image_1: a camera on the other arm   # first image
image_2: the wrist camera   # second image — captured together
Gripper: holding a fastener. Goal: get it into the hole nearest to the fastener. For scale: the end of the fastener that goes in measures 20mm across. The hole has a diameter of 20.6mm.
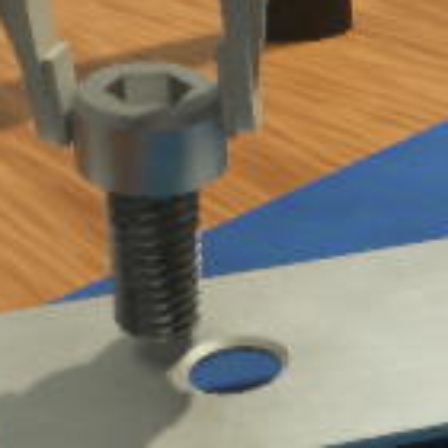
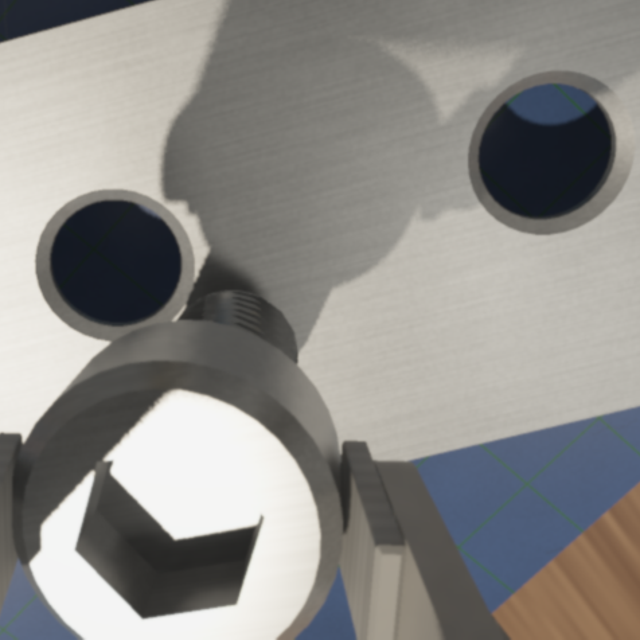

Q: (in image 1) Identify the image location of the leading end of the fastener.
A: [158, 319]

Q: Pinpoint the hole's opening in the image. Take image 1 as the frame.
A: [233, 363]

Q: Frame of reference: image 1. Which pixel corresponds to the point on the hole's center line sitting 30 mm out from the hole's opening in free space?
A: [216, 238]

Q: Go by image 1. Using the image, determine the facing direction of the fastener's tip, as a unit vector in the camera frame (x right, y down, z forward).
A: [-0.05, 0.81, 0.58]

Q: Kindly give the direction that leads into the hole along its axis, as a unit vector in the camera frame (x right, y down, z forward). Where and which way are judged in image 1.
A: [0.08, 0.86, 0.50]

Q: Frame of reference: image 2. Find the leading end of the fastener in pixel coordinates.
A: [233, 351]

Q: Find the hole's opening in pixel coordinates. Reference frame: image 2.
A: [114, 267]

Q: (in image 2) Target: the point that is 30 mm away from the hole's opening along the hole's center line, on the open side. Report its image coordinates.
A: [91, 340]

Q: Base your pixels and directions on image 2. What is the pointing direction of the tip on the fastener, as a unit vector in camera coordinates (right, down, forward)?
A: [0.14, -0.17, 0.98]

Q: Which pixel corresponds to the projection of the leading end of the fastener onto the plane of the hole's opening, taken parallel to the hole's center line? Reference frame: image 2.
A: [232, 337]

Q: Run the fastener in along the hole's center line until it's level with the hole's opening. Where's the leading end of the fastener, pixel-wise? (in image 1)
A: [161, 340]

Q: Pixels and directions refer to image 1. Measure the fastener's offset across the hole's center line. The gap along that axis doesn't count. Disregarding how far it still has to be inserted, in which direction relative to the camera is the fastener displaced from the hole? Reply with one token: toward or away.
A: away

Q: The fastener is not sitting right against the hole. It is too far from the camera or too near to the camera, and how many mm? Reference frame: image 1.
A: Too far from the camera, by 15 mm.

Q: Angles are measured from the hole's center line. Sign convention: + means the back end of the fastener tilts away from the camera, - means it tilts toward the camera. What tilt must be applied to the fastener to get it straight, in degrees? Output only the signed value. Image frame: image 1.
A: +7

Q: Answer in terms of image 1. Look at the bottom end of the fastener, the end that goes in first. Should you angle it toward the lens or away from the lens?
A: toward

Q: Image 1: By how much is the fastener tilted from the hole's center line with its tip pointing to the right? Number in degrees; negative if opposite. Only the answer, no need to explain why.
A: -7

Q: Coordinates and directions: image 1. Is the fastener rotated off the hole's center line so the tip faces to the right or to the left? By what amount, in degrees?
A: 7° left

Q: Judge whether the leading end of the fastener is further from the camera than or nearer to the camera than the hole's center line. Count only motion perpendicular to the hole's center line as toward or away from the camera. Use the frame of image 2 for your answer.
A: further

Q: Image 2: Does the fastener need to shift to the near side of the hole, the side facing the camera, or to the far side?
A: near
